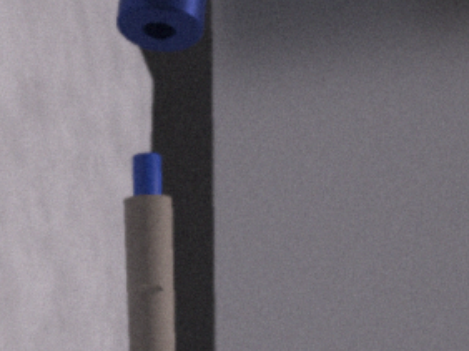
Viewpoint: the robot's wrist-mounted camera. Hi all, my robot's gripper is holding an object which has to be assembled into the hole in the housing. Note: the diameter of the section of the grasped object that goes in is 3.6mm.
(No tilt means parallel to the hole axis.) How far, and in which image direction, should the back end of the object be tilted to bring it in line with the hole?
7° to the left

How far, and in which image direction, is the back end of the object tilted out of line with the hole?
7° to the right

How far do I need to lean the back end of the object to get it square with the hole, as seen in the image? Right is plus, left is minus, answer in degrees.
-7°

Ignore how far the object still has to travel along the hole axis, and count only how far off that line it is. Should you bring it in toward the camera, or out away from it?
In toward the camera

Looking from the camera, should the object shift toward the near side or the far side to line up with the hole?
Near side

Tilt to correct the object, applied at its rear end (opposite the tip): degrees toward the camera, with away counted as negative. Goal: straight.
4°

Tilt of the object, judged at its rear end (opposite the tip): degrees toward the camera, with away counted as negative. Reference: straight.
-4°
